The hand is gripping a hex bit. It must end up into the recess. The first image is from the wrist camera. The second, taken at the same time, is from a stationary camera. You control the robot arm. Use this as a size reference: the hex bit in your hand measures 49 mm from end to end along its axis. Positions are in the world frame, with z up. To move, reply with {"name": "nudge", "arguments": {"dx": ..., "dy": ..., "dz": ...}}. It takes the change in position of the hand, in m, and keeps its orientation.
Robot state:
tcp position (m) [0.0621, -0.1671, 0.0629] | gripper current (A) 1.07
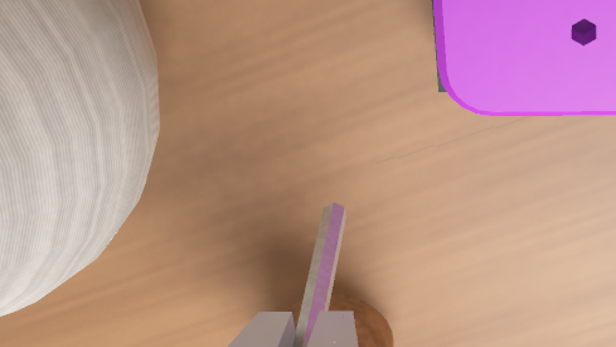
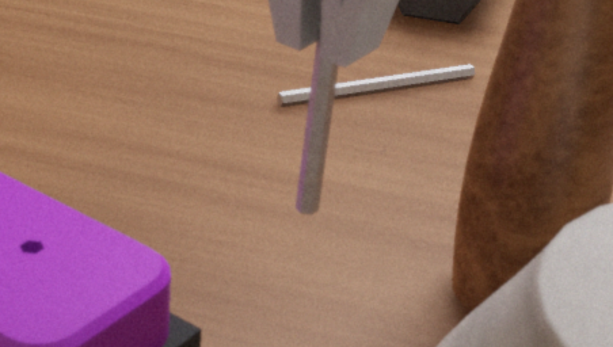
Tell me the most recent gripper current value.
1.07 A
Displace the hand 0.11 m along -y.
{"name": "nudge", "arguments": {"dx": 0.0000, "dy": -0.1100, "dz": 0.0000}}
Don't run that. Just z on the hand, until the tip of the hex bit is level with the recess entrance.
{"name": "nudge", "arguments": {"dx": 0.0000, "dy": 0.0000, "dz": -0.0121}}
